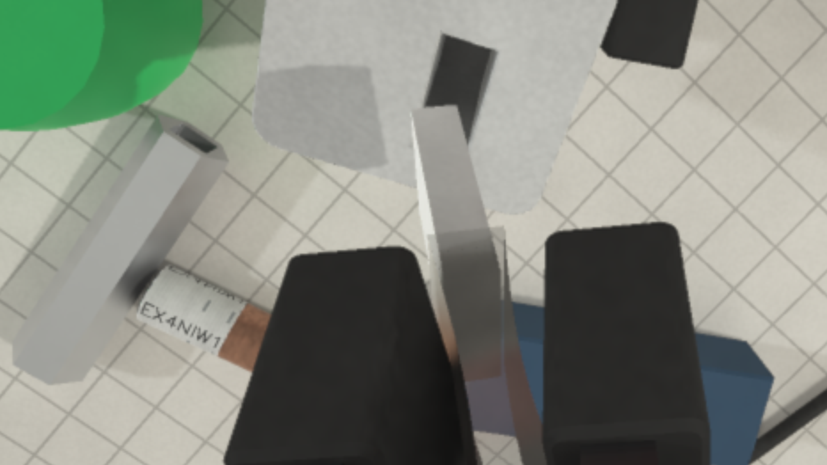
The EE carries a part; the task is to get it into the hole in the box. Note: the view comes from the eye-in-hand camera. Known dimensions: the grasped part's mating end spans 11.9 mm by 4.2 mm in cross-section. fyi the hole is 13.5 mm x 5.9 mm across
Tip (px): x=436, y=157
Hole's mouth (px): x=453, y=101
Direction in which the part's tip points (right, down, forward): [-0.23, -0.66, 0.71]
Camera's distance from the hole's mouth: 9.0 cm
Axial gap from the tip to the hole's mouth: 8.7 mm
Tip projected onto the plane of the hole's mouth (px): x=448, y=113
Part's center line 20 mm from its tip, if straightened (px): x=399, y=291
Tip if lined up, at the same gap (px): x=441, y=144
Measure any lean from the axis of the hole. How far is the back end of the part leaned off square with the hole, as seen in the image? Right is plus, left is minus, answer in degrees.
16°
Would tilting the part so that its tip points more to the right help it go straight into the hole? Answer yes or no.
yes
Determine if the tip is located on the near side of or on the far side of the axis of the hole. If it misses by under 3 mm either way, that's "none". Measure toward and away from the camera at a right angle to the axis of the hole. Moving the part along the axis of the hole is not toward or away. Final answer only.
none
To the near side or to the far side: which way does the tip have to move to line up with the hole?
Near side
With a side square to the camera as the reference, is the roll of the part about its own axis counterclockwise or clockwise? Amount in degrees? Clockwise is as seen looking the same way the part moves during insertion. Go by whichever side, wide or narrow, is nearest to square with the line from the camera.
Clockwise, 7°
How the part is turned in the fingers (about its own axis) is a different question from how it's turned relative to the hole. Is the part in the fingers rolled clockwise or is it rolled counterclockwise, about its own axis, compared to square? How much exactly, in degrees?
Clockwise, 10°
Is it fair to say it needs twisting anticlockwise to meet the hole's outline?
No
